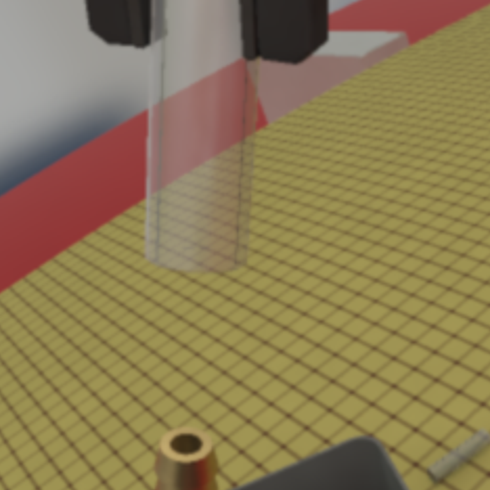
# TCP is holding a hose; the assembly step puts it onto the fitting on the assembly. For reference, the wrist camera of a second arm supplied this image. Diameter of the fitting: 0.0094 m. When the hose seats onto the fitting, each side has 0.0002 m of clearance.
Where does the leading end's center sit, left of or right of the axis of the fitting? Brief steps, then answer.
Leading end at [196, 259], fitting at [186, 443]
Gap along the axis ≈ 27.5 mm
Pushed straight on, it lands at [196, 432]
Its miss has a component of 10.0 px right
Scale that way ≈ 7.06 px/mm
Offset = 10.0 / 7.06 = 1.4 mm
So: right
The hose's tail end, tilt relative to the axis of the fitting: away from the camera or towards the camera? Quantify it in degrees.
11° away
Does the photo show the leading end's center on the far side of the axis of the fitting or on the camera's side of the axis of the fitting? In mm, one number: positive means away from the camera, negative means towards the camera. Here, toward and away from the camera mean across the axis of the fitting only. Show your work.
Leading end at [196, 259], fitting at [186, 443]
Gap along the axis ≈ 27.5 mm
Pushed straight on, it lands at [196, 432]
Its miss has a component of 11.1 px away from the camera
Scale that way ≈ 4.58 px/mm
Offset = 11.1 / 4.58 = 2.4 mm
So: 2.4
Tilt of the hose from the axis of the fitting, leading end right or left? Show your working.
Leading end at [196, 259]
30 mm back along its center line: [206, 11]
If it were straight, that would be at [195, 12]
The difference has a component of 12.7 px right
At about 9.14 px/mm, that's 12.7 / 9.14 = 1.4 mm
Its tail end leans asin(1.4 / 30) = 3° that way, so its leading end points left
So: left
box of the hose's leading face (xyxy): [145, 246, 247, 274]
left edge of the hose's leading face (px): [145, 257]
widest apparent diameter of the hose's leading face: 102 px
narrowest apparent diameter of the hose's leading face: 27 px
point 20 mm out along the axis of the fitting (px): [185, 321]
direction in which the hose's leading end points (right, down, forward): [-0.03, 0.90, 0.44]
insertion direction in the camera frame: [0.01, 0.79, 0.61]
